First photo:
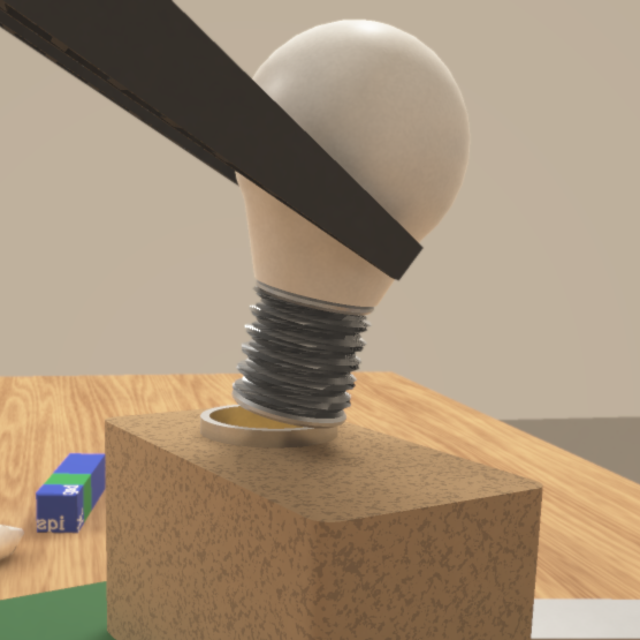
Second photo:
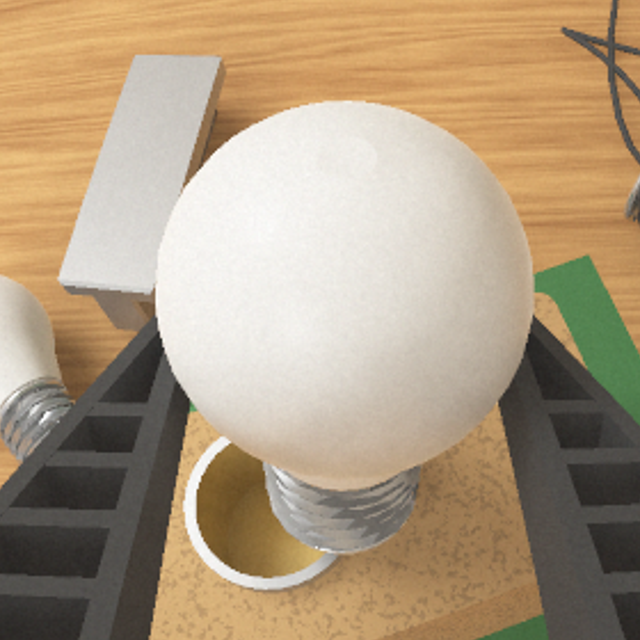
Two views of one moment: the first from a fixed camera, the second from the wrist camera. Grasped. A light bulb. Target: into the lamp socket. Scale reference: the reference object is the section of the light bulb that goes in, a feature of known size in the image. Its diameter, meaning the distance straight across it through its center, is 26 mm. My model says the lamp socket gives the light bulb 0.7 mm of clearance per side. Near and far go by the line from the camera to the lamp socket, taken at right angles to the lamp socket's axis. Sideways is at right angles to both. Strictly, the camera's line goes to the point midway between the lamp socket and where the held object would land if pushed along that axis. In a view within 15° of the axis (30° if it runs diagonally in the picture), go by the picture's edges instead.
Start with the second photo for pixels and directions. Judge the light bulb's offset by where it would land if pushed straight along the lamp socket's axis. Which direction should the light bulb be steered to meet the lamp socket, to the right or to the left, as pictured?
It should be steered to the left.
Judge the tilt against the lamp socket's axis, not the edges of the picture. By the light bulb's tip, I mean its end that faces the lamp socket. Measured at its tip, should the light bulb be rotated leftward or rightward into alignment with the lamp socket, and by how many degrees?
Rightward, 10.6°
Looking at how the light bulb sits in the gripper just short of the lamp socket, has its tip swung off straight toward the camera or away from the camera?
Its tip has swung 5.9° toward the camera.
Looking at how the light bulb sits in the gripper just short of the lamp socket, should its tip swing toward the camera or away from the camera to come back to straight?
Its tip should swing 5.9° away from the camera.
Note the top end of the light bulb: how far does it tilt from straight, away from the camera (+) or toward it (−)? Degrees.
5.9°
